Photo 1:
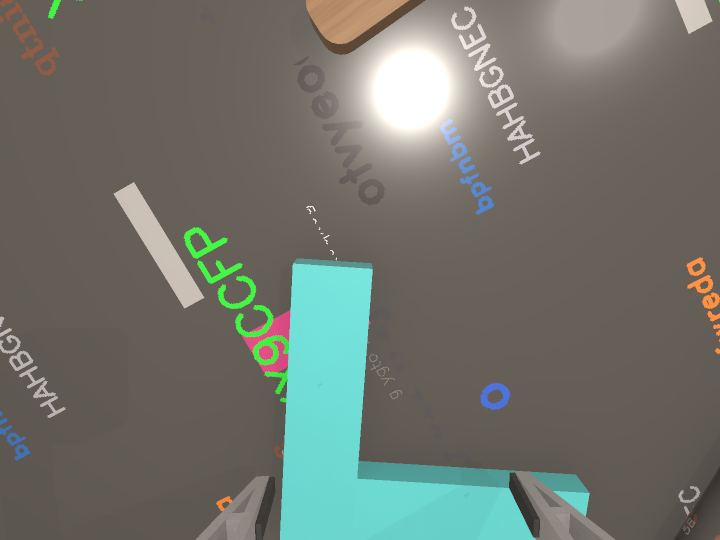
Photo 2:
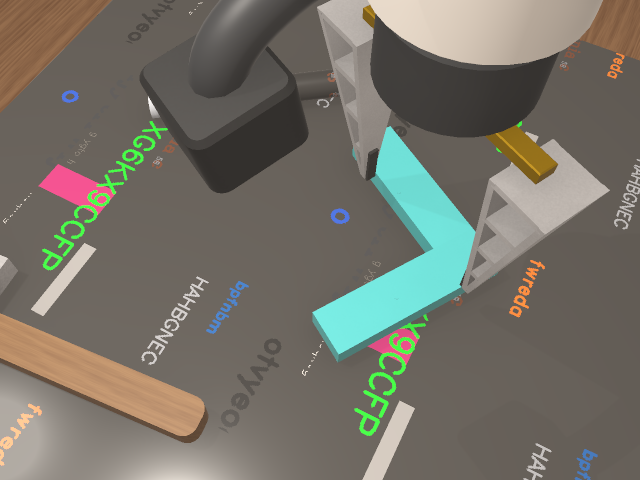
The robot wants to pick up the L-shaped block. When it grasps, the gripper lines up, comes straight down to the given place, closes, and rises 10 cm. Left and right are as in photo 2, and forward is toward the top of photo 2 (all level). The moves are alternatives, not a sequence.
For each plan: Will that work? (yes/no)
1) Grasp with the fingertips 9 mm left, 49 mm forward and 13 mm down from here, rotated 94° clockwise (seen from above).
yes
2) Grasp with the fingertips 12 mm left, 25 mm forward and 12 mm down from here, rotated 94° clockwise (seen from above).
yes
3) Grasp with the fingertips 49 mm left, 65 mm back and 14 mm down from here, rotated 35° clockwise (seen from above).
no
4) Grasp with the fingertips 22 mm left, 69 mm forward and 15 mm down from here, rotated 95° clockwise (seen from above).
no
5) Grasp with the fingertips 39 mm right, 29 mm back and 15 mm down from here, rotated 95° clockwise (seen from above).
no
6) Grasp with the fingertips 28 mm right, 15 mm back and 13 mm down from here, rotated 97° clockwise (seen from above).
no
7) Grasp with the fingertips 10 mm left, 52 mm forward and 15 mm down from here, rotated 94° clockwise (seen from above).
yes
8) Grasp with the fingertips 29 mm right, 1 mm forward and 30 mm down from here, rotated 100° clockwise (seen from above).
no
